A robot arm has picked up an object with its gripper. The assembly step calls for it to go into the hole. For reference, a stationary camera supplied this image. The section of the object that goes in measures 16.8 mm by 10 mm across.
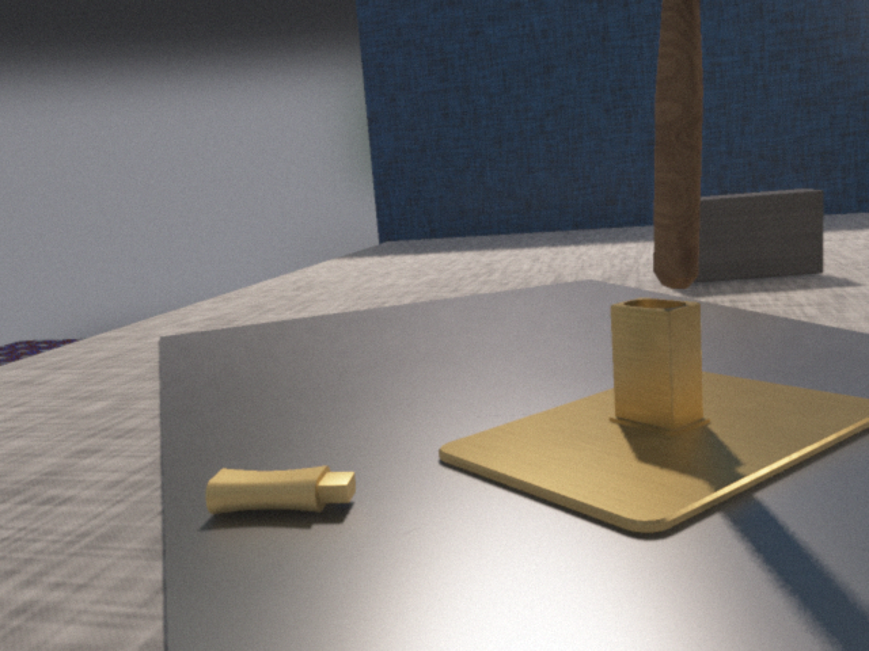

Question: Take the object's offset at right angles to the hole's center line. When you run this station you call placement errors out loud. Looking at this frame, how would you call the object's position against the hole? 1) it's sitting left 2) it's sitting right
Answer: 2
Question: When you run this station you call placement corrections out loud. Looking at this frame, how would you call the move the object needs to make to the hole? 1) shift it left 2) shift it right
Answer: 1
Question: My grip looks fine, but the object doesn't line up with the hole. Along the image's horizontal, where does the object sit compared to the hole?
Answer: To the right of it.
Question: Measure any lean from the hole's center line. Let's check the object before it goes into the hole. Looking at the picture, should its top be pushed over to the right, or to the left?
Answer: Left
